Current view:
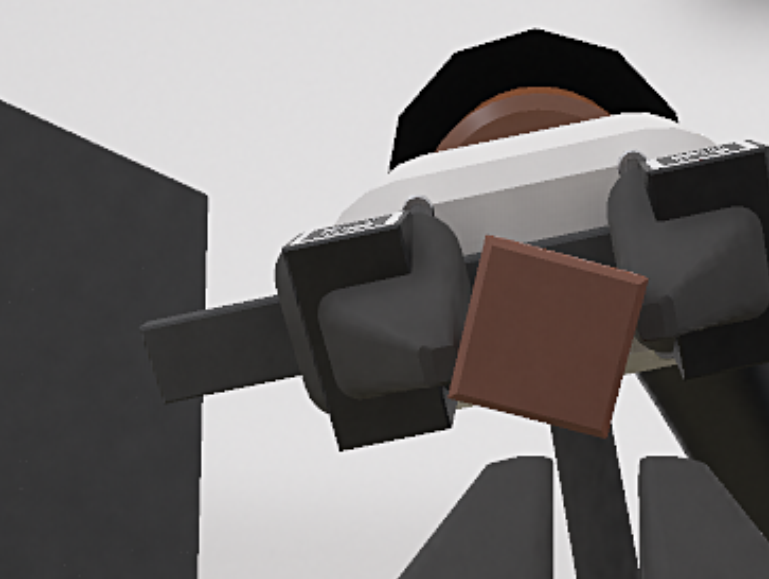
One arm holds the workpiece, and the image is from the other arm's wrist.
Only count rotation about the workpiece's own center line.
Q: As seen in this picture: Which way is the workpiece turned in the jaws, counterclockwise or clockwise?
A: clockwise

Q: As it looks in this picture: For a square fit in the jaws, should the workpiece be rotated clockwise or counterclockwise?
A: counterclockwise

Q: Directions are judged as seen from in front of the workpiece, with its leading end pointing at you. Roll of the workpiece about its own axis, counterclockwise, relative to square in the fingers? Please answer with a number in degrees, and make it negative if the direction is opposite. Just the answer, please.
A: -26

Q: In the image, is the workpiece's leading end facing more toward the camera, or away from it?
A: toward

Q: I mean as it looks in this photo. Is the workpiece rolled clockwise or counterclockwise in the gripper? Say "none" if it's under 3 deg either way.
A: clockwise
